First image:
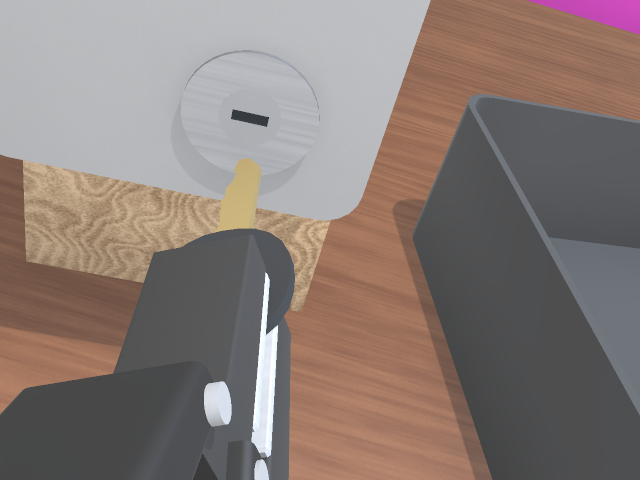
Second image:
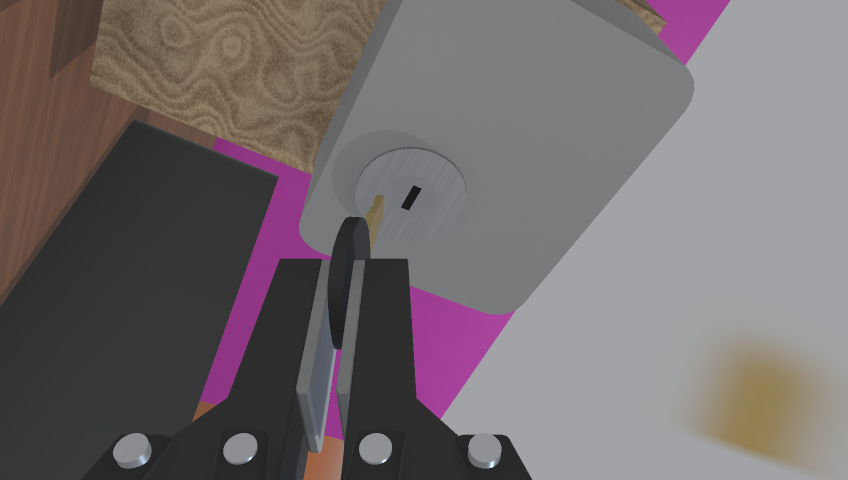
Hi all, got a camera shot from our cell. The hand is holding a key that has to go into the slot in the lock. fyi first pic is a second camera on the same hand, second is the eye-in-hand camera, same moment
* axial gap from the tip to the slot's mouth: 4.6 mm
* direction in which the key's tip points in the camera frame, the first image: [0.05, -0.73, 0.69]
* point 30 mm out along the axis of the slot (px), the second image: (410, 272)
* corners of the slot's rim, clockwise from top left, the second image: (413, 185), (421, 188), (408, 210), (400, 207)
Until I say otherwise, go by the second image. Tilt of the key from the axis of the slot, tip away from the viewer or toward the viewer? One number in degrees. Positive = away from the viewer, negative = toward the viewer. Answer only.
3
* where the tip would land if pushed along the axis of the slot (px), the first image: (247, 150)
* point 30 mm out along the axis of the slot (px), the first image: (234, 199)
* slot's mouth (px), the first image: (250, 118)
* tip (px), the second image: (380, 198)
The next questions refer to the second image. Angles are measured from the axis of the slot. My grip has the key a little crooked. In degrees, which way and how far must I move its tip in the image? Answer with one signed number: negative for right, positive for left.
7°
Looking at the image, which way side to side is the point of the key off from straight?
Right
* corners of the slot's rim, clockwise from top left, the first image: (232, 109), (269, 117), (267, 126), (230, 119)
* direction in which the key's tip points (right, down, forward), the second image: [0.12, -0.56, 0.82]
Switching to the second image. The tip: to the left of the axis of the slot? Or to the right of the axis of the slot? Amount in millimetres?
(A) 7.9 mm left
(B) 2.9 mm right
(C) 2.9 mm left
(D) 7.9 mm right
A
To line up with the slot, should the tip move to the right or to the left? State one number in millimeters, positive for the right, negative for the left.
7.9
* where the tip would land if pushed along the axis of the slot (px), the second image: (381, 189)
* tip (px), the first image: (245, 162)
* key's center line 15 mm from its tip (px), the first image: (236, 210)
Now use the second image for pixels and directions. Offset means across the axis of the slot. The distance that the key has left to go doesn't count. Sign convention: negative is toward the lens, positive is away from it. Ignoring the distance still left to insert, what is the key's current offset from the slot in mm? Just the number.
-2.3
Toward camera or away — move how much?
2.3 mm away from the camera.
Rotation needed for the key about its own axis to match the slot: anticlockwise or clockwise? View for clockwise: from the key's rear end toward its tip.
clockwise
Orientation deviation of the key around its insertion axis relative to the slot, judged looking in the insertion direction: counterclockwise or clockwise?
counterclockwise
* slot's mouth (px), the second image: (411, 198)
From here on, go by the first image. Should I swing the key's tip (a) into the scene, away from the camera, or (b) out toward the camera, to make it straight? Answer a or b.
a
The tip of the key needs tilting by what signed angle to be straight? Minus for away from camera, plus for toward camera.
-8°
